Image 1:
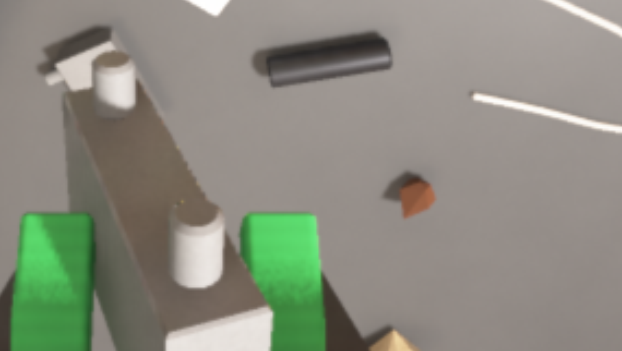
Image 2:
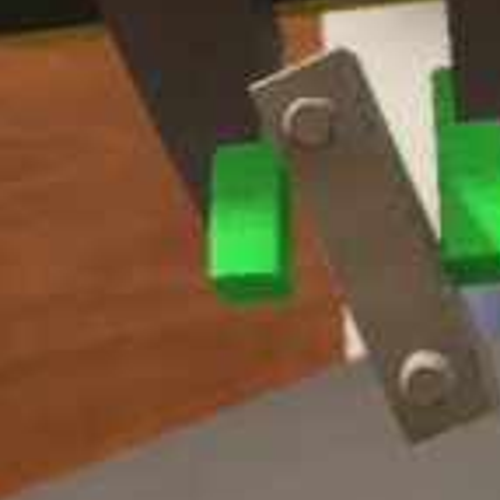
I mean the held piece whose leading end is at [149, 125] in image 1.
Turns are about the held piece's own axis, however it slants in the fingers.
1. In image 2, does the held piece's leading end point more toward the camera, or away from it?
toward
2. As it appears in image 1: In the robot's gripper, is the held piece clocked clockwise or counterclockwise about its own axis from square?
counterclockwise
